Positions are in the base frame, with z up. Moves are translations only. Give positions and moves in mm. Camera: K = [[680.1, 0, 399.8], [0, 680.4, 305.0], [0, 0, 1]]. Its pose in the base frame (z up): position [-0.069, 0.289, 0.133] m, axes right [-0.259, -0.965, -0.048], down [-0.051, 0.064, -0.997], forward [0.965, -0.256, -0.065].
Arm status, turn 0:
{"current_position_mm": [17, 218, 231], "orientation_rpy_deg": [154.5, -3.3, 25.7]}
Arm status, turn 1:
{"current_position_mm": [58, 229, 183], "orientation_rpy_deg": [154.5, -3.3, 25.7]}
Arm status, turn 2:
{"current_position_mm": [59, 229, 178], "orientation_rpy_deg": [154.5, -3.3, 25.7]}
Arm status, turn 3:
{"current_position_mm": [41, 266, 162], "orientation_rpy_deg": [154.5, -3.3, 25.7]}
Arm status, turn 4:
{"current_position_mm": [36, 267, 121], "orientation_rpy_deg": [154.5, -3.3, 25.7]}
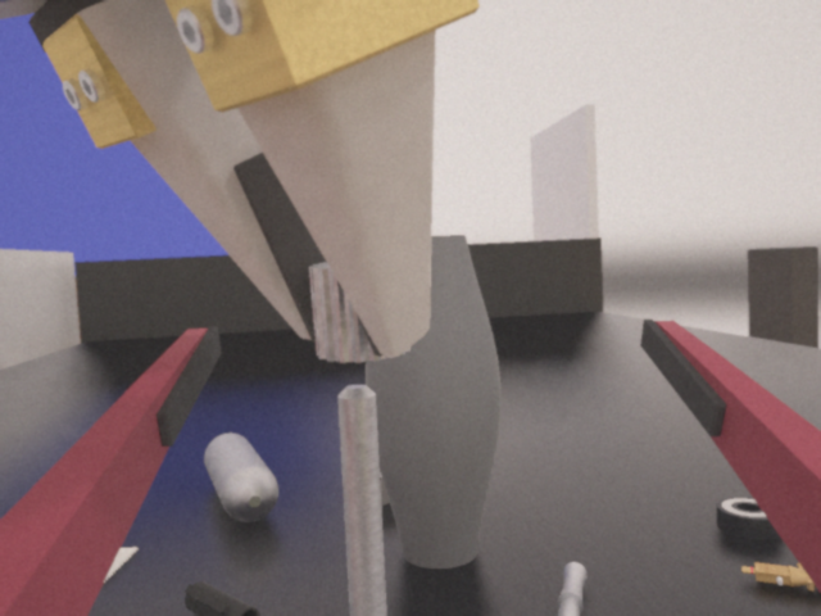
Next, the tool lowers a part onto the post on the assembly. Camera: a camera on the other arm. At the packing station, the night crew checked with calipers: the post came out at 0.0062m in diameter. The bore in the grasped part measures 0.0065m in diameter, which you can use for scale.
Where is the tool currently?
[36, 267, 121]
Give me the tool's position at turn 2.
[59, 229, 178]
